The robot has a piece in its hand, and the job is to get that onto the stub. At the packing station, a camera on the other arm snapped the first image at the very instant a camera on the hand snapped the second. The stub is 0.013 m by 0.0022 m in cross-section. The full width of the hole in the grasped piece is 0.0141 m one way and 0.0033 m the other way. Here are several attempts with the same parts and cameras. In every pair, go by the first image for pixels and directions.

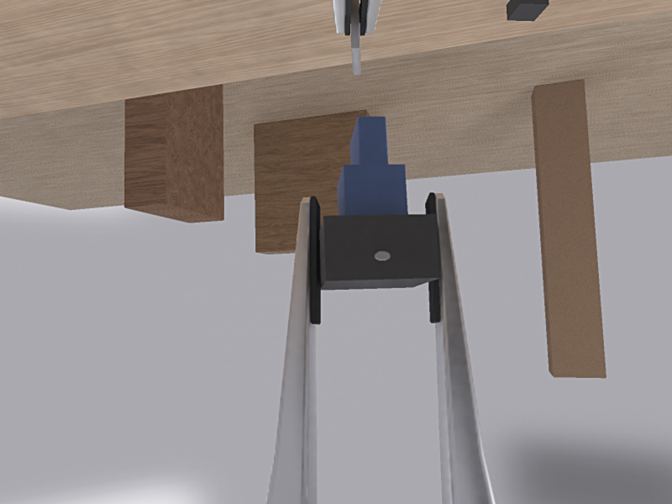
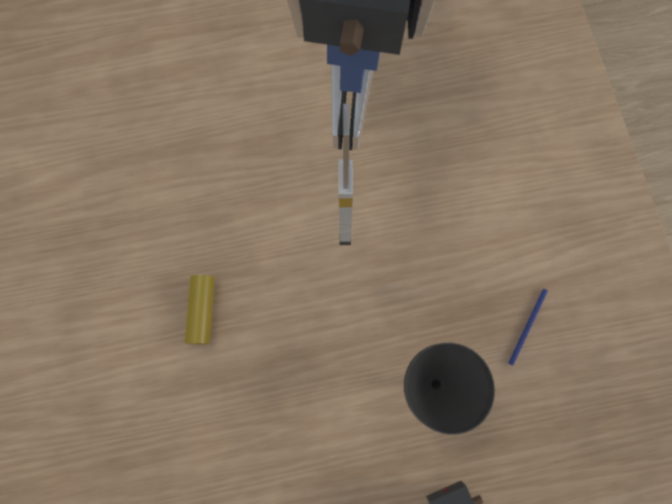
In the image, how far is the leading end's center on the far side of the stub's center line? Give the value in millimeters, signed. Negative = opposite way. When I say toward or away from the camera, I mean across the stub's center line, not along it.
-5
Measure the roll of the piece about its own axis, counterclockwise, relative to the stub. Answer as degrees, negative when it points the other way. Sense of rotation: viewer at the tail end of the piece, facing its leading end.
-9
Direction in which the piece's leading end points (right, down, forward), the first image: [-0.04, -0.99, 0.15]
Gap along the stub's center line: 22 mm

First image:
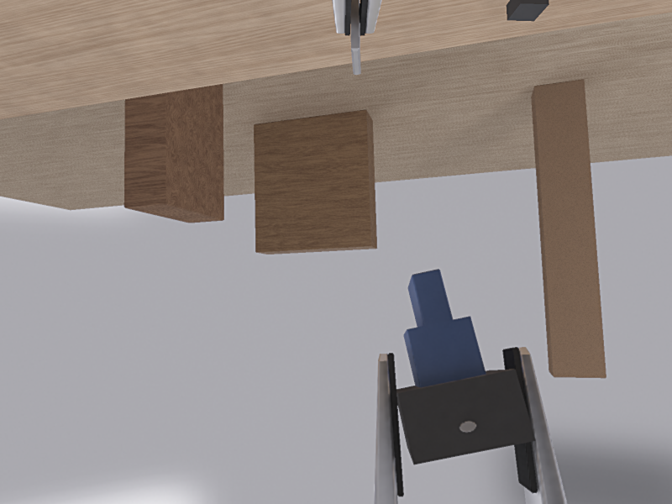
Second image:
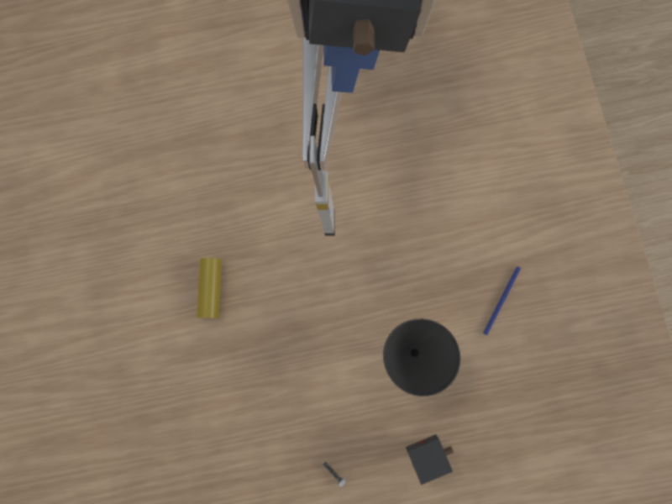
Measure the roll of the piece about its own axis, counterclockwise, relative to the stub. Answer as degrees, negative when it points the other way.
0
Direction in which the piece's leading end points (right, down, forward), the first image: [-0.20, -0.95, 0.25]
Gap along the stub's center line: 60 mm

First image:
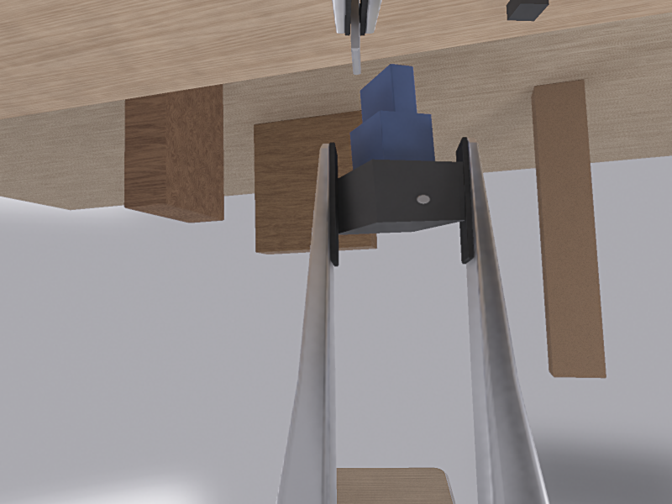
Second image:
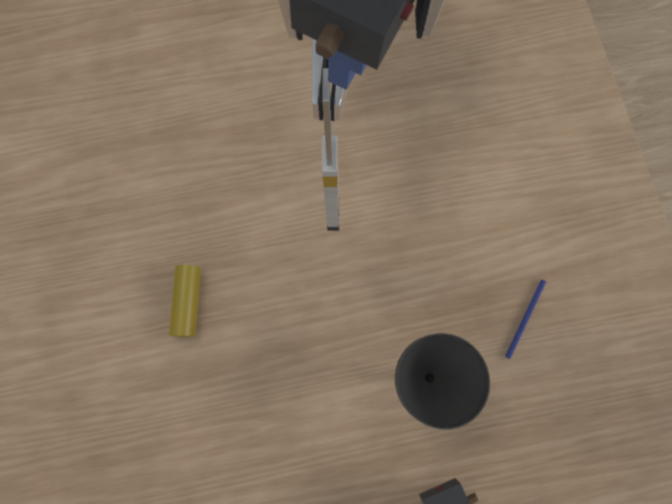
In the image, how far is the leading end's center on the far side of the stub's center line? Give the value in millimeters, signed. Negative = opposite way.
-3
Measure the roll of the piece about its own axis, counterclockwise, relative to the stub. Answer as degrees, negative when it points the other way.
-27
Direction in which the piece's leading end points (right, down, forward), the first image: [-0.08, -1.00, 0.05]
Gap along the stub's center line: 6 mm

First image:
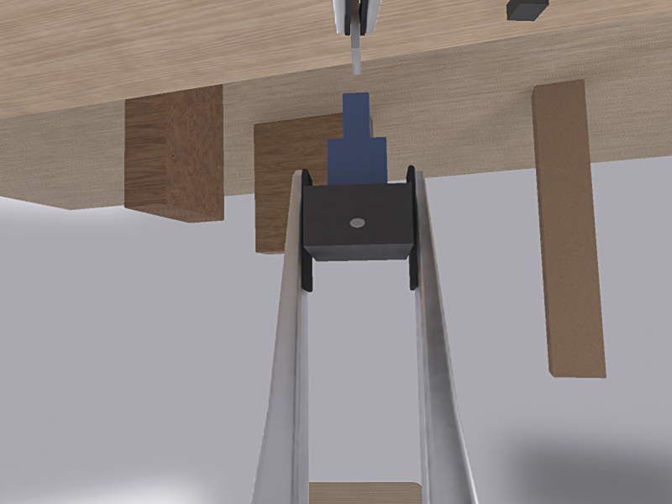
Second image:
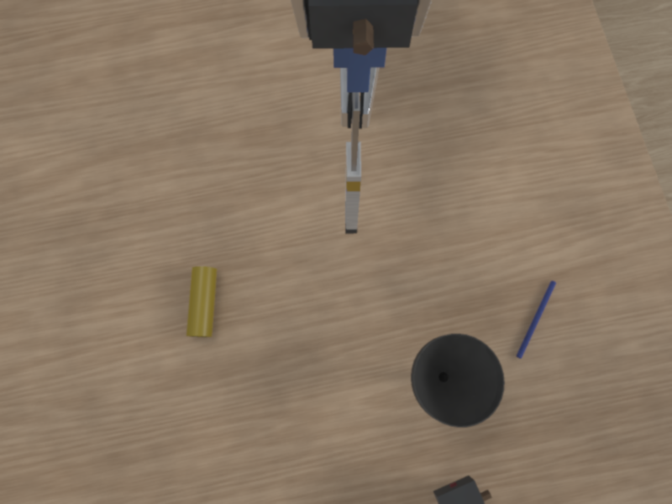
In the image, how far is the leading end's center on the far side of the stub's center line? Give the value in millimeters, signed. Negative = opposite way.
0
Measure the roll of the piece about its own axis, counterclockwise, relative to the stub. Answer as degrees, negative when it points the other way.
0
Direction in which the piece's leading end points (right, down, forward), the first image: [-0.01, -0.99, 0.16]
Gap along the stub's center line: 13 mm
